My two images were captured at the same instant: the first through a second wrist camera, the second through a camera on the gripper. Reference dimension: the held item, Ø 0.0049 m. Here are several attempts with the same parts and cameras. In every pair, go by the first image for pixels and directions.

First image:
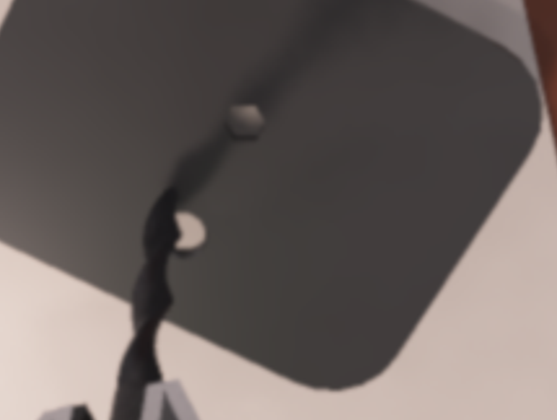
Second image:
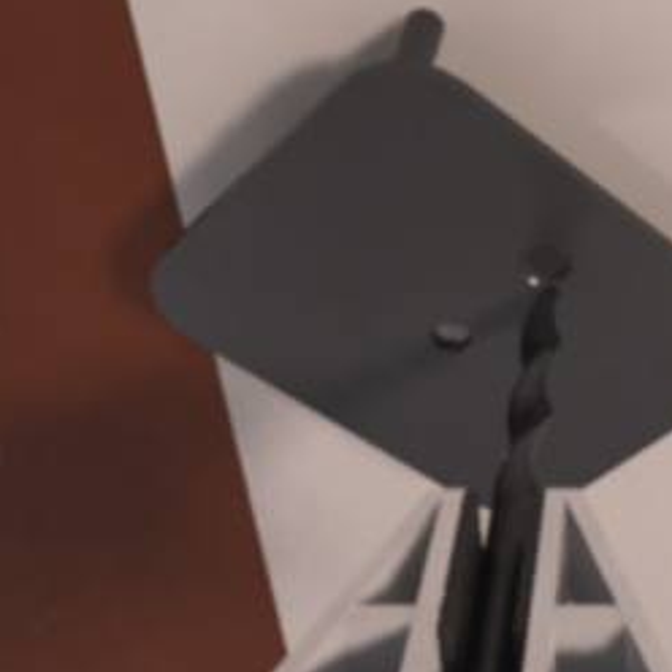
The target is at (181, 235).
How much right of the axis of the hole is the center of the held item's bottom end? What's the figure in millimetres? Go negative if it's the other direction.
-3
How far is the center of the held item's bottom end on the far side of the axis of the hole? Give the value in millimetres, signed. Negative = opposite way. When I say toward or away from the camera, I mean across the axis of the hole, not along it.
-4
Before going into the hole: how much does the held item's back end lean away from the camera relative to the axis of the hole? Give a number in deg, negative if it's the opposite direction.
7.5
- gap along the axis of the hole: 0 mm

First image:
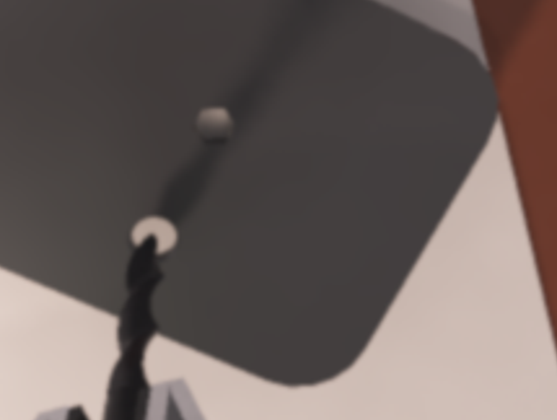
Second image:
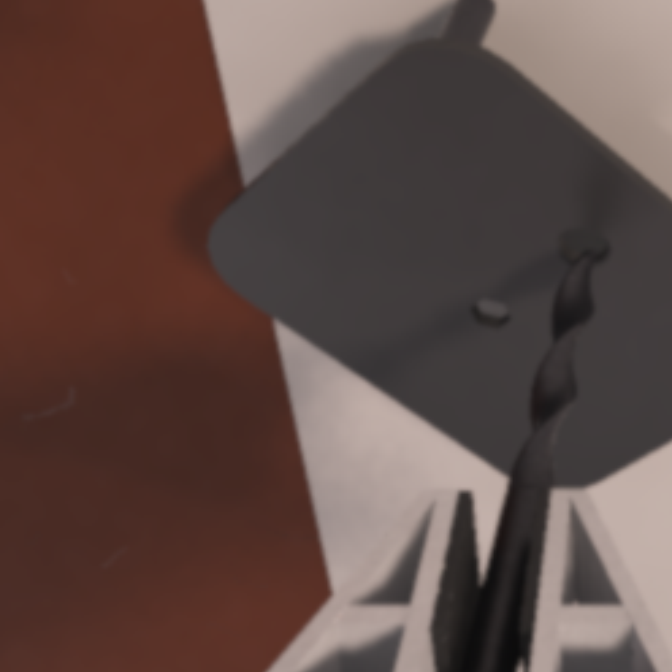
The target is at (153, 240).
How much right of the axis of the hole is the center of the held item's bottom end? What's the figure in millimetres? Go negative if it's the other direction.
0
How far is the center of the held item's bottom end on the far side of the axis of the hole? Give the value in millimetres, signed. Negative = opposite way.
0
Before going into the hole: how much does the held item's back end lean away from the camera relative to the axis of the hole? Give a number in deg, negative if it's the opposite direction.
0.0
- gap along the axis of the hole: 2 mm

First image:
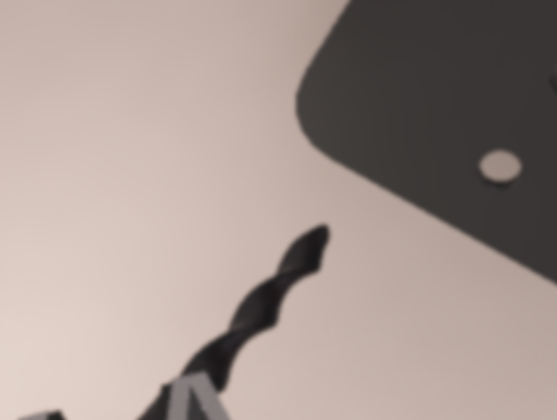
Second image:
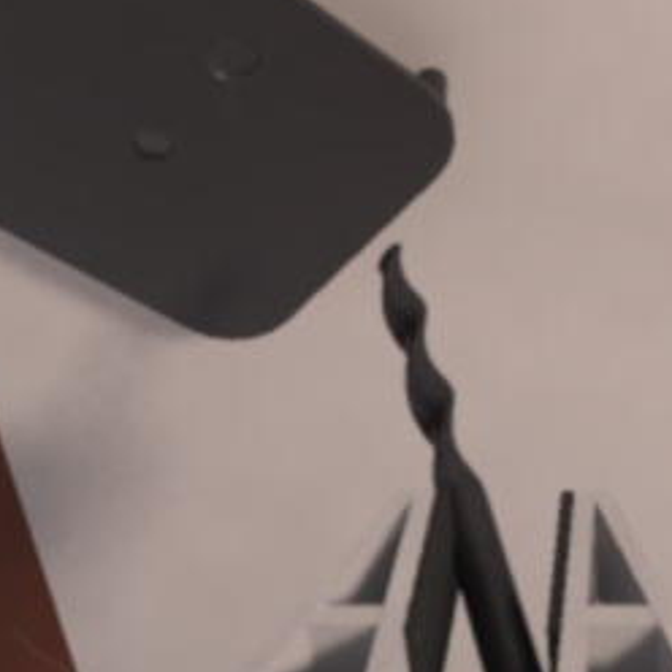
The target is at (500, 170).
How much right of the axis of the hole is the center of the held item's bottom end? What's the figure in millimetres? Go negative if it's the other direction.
-23
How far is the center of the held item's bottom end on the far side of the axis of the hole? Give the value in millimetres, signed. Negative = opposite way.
-4
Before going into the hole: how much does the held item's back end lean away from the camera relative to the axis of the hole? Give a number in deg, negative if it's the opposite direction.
-3.2
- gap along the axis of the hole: 29 mm

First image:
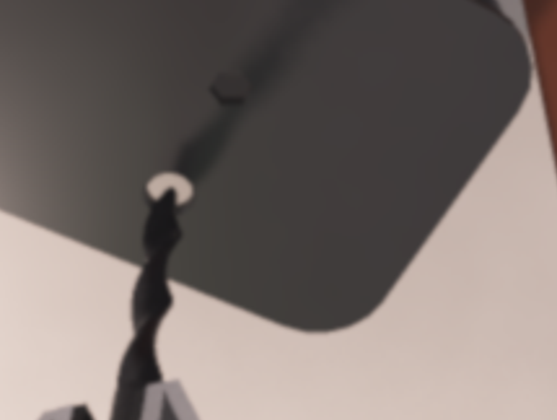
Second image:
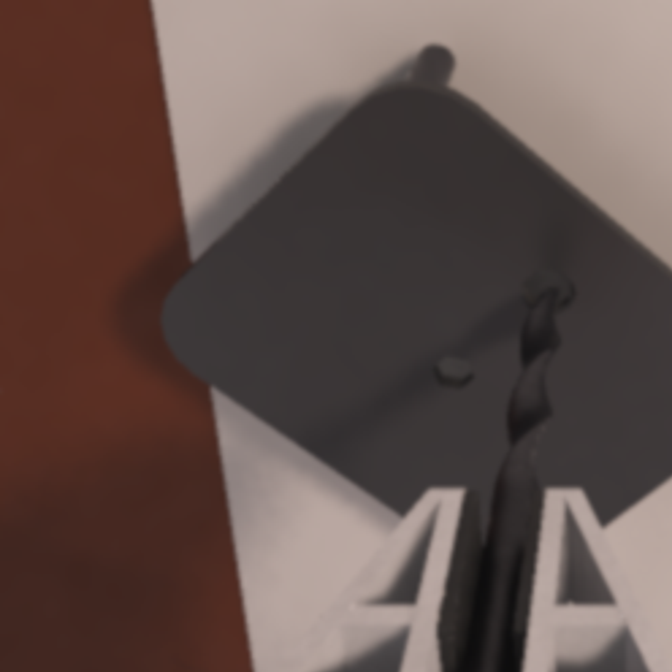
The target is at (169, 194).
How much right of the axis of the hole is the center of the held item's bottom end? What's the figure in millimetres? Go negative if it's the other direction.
0
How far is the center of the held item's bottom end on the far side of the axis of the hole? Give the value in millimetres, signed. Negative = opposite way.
0
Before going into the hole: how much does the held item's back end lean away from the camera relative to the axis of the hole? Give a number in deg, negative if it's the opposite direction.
0.0
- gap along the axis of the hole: 1 mm
